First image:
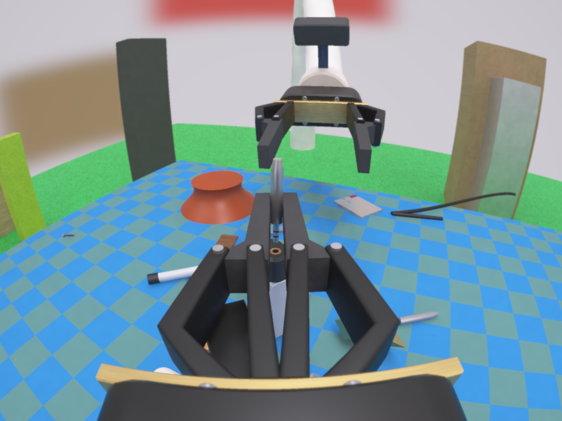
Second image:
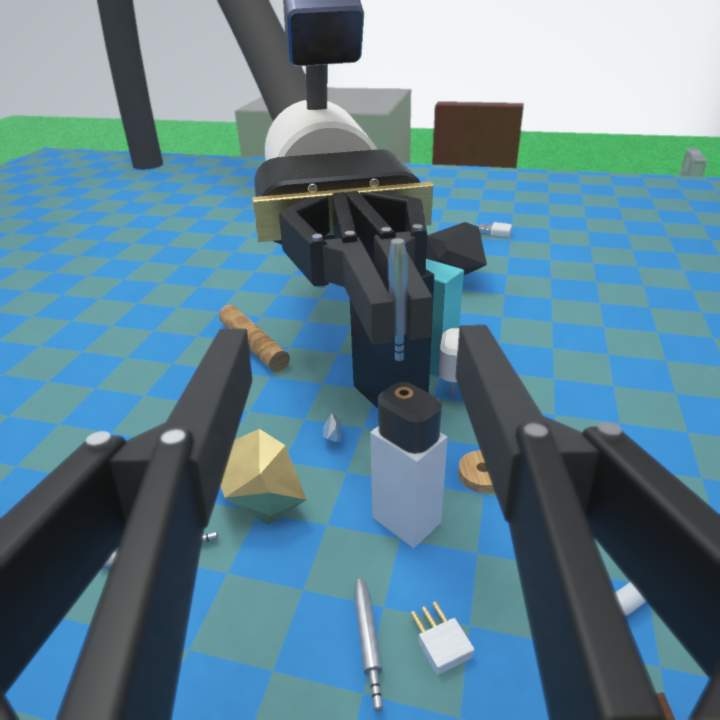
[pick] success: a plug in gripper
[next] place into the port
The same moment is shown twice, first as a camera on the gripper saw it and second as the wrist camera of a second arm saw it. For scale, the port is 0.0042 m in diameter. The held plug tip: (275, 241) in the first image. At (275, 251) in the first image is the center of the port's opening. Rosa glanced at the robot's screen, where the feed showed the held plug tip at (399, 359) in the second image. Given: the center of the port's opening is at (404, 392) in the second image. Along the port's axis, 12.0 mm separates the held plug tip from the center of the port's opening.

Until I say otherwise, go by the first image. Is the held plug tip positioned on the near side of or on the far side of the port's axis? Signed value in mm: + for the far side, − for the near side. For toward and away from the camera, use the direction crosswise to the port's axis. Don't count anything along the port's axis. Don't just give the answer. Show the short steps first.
The first image: tip at (275, 241), port at (275, 251)
The second image: tip at (399, 359), port at (404, 392)
Let g be the gap along the axis, d the offset away from the first image's camera, and s the offset to the right in the first image
s ≈ 0.2 mm
In the first image it looks 5.7 mm out along the axis: 0.82 g + 0.57 d = 5.7
In the second image it looks 13.7 mm out along the axis: 0.79 g - 0.59 d - 0.17 s = 13.7
Solving: g = 12.0 mm, d = -7.2 mm
=> -7.2
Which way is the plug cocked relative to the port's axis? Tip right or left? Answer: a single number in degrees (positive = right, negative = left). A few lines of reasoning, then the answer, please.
Tip at (275, 241)
50 mm back along its center line: (277, 163)
If it were straight, that would be at (275, 163)
The difference has a component of 2.1 px right
At about 1.87 px/mm, that's 2.1 / 1.87 = 1.1 mm
Its rear end leans asin(1.1 / 50) = 1° that way, so its tip points left
=> -1
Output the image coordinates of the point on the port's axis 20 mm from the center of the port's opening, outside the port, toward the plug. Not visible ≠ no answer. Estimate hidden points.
(275, 224)
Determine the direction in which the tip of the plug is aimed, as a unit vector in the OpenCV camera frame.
[-0.02, 0.89, 0.46]
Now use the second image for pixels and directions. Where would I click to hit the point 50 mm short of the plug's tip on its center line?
(397, 247)
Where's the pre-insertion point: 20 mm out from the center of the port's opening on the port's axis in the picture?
(404, 352)
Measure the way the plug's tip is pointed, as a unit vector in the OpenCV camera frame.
[0.05, 0.82, 0.58]
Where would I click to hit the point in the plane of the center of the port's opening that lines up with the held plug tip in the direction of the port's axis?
(399, 382)
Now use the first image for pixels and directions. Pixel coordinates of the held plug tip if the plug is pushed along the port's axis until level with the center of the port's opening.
(275, 257)
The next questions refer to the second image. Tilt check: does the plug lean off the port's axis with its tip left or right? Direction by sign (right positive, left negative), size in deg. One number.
+1
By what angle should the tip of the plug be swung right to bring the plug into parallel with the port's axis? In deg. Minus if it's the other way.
-1
